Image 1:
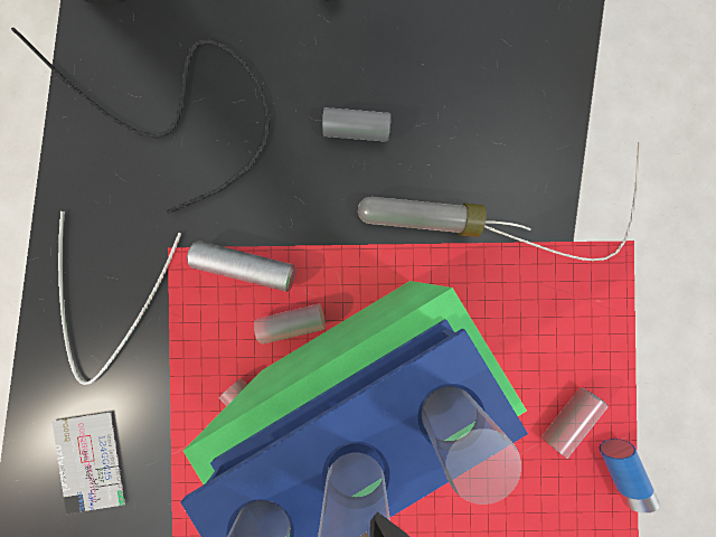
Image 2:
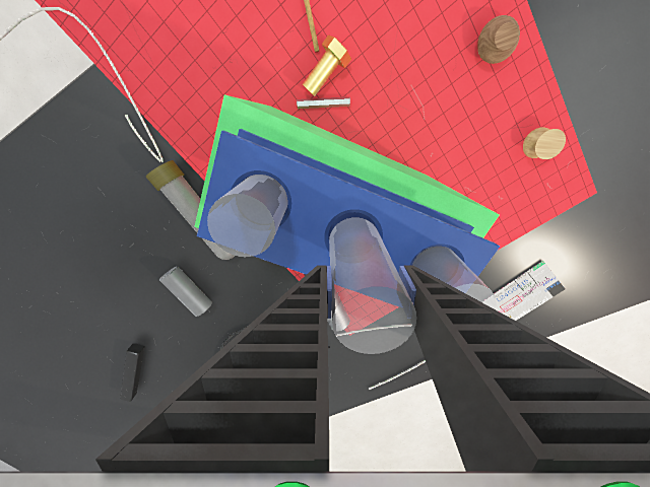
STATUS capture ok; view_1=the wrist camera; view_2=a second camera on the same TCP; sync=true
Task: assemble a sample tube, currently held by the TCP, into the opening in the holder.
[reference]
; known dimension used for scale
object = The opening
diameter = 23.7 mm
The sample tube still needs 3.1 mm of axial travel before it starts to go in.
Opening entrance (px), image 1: (356, 475)
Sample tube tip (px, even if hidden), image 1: (355, 479)
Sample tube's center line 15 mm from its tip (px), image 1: (355, 509)
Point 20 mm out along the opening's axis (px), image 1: (355, 513)
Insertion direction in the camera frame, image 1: [0.00, 0.00, 1.00]
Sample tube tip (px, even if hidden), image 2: (354, 240)
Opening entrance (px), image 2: (353, 237)
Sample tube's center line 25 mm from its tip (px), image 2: (360, 266)
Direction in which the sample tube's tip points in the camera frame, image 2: [0.00, -0.41, 0.91]
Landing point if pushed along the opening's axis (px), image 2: (353, 238)
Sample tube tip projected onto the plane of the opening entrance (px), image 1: (355, 474)

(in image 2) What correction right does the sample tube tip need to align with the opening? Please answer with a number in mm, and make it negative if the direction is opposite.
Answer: 0.1

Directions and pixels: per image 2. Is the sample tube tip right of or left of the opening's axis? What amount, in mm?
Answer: 0.1 mm left

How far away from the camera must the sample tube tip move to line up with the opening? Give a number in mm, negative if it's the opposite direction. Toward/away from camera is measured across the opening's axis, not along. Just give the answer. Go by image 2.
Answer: -0.3
